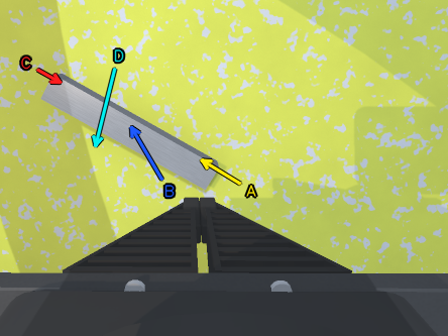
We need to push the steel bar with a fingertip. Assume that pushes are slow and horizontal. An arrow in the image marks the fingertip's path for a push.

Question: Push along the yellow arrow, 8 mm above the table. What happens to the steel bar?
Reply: It slides along with almost no turn.
